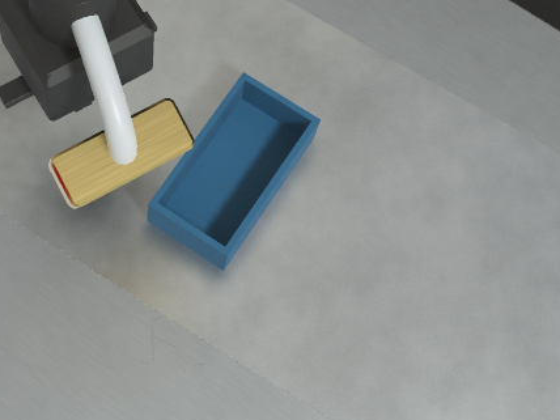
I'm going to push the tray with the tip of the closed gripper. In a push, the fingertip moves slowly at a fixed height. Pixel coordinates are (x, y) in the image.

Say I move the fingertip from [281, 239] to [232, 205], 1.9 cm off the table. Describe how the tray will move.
It slides, and turns clockwise by about 20° (seen from above).
